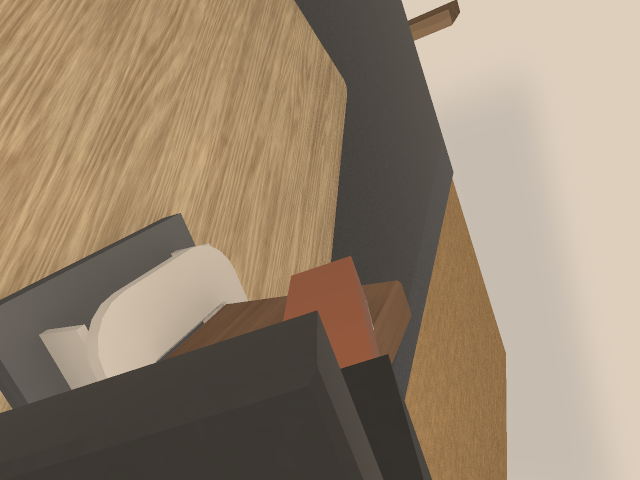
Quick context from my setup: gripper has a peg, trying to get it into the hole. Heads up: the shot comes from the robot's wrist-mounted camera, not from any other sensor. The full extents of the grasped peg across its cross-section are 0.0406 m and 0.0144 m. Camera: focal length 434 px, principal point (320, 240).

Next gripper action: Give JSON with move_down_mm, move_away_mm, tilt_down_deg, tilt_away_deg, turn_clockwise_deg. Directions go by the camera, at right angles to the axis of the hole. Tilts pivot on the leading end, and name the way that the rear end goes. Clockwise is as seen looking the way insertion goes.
{"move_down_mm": 0.0, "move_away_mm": 0.1, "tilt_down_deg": 0, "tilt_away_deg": 0, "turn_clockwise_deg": 0}
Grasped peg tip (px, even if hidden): (202, 346)
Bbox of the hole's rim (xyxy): [155, 302, 239, 400]
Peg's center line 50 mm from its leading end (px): (315, 337)
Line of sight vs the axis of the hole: 45°
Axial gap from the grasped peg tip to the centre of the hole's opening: 0 mm
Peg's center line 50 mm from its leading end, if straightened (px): (315, 337)
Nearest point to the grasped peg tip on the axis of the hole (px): (202, 347)
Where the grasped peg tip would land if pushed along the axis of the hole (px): (202, 346)
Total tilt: 0°
